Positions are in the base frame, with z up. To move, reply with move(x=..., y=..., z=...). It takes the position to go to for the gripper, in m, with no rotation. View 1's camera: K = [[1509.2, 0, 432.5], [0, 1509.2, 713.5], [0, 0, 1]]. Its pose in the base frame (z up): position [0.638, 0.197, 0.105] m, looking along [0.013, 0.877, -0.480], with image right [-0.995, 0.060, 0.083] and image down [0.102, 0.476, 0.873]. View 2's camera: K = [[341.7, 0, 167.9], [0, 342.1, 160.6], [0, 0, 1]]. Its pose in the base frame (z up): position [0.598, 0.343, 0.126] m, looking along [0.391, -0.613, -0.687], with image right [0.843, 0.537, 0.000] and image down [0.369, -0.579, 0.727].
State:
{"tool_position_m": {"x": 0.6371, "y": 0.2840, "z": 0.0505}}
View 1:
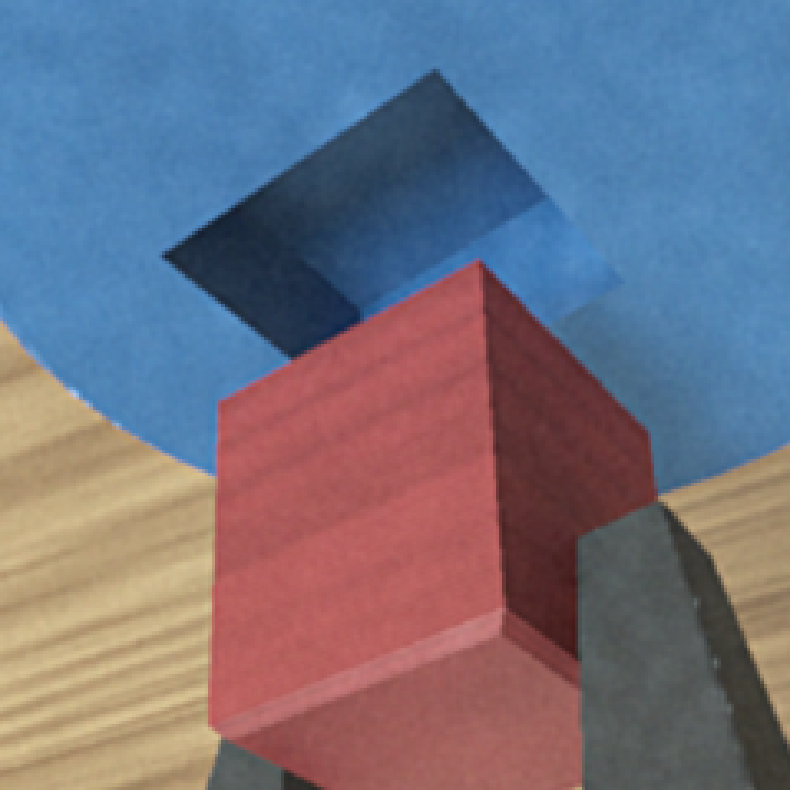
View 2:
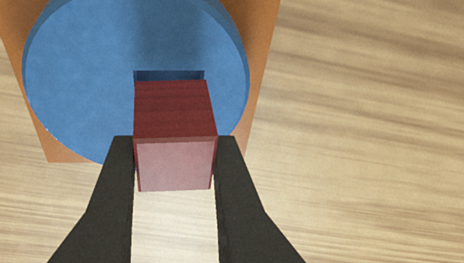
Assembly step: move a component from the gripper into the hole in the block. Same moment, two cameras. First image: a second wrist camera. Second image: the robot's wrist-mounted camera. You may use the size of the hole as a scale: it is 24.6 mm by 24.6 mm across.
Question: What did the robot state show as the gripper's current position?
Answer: {"x": 0.6371, "y": 0.2840, "z": 0.0505}
